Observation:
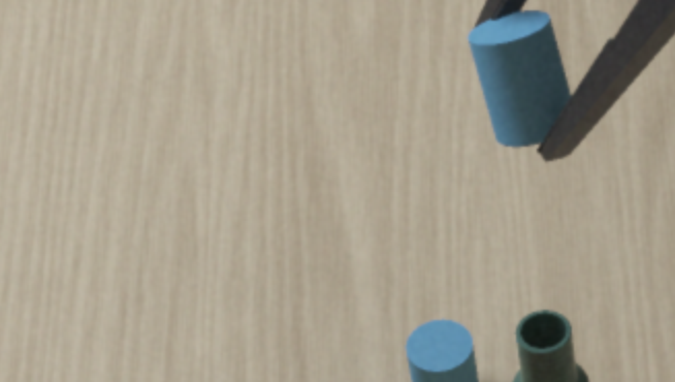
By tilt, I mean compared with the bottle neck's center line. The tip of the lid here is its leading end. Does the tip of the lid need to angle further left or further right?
Further left
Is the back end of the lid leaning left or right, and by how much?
Left, 7.9°
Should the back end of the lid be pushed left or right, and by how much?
Right, 7.9°
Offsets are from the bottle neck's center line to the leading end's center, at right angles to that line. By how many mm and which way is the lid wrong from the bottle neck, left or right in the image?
4 mm right
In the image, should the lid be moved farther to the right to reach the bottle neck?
No
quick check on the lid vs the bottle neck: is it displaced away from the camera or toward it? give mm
away from the camera, 4 mm
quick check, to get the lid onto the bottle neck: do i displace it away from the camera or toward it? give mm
toward the camera, 4 mm
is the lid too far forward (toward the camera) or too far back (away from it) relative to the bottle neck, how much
too far back, 4 mm
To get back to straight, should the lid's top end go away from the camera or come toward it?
Toward
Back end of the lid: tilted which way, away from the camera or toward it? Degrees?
Away from the camera, 24.7°
